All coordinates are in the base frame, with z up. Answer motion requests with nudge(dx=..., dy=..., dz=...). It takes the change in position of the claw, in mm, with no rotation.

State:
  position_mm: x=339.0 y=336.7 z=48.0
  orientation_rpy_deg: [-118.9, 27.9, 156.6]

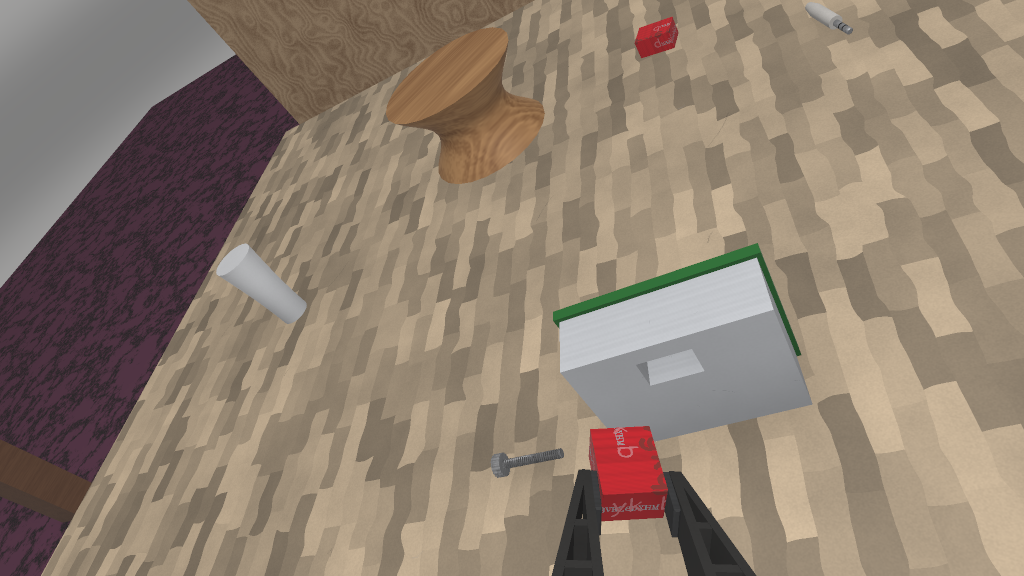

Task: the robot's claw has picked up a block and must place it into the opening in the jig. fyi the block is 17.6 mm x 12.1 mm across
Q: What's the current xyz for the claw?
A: x=339.0 y=336.7 z=48.0
